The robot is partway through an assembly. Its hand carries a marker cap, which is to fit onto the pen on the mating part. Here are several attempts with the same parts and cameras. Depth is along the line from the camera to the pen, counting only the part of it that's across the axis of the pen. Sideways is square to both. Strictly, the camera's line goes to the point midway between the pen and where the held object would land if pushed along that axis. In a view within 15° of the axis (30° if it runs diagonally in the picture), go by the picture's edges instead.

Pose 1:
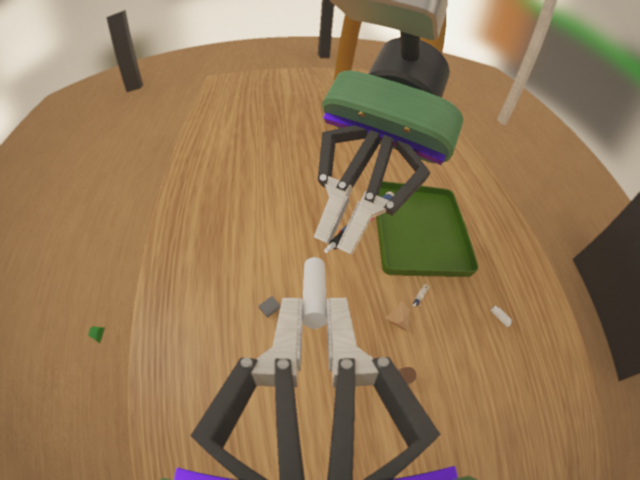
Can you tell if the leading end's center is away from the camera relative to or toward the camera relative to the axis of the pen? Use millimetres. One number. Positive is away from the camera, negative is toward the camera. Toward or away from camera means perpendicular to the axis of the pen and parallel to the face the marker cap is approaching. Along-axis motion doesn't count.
-4

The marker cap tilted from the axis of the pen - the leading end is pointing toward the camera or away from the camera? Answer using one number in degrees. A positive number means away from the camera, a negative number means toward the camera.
21

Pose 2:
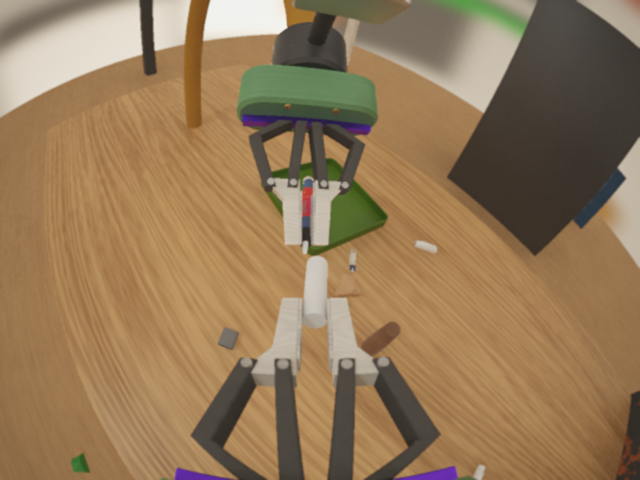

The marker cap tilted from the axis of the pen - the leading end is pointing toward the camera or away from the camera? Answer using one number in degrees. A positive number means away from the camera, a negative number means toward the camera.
-2

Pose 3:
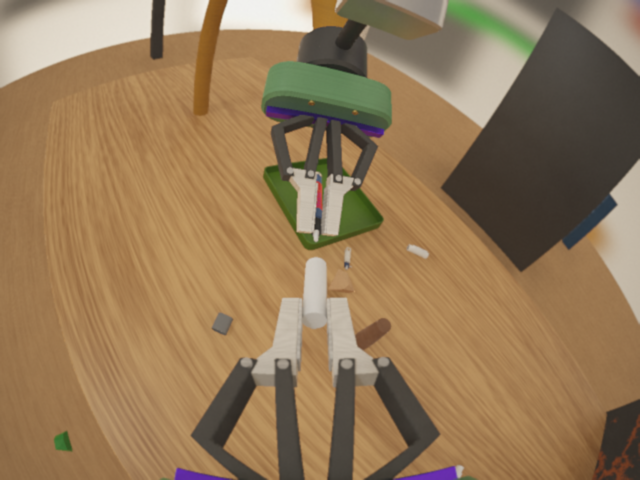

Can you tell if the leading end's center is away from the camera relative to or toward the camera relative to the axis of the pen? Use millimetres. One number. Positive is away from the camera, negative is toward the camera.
1

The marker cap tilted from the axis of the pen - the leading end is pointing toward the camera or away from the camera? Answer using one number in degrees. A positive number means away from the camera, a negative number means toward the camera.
0

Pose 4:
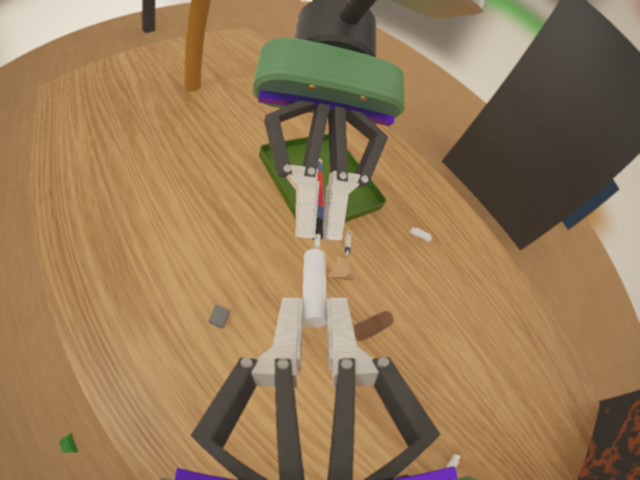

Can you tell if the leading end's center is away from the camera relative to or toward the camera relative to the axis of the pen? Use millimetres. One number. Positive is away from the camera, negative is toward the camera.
0

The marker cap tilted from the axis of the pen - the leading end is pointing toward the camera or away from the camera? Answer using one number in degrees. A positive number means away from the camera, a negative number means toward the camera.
-7
